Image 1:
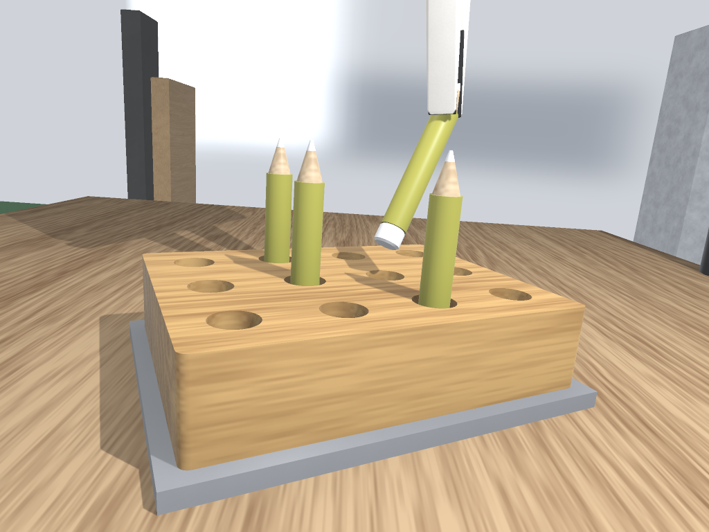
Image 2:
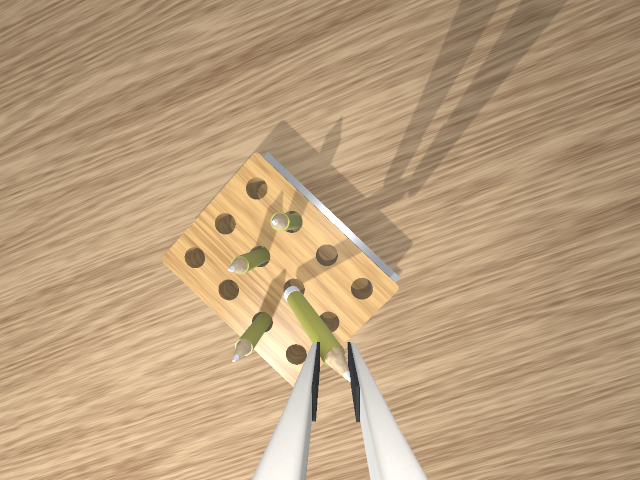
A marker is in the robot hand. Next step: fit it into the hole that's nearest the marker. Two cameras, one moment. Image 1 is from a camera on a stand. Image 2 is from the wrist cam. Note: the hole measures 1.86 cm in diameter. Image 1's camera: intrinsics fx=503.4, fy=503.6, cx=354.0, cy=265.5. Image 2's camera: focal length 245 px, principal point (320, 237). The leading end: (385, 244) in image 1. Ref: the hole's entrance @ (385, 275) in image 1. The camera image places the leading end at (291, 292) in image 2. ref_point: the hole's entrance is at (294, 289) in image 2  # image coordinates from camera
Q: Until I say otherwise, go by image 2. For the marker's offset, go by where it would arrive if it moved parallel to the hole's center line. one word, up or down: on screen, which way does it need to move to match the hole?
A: down
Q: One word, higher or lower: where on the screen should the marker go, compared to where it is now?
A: lower
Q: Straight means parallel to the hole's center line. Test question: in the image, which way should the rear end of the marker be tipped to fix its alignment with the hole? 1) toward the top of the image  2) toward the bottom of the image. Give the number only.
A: 1
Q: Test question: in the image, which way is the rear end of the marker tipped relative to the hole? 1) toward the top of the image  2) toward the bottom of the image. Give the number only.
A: 2
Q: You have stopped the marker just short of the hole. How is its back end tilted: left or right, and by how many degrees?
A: Right, 28.1°
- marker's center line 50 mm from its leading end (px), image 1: (427, 154)
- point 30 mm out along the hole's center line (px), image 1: (390, 212)
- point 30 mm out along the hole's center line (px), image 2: (287, 300)
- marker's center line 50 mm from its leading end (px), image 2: (316, 329)
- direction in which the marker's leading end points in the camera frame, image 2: [-0.41, -0.26, 0.87]
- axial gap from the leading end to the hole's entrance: 15 mm
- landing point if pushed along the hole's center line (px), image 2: (294, 288)
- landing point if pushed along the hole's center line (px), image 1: (383, 274)
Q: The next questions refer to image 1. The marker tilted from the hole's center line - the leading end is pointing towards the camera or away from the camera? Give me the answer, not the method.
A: towards
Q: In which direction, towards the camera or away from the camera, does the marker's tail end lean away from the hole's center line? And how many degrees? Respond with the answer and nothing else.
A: away, 24.8°
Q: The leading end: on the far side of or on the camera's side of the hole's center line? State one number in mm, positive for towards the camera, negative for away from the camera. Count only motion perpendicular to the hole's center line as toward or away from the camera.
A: -1
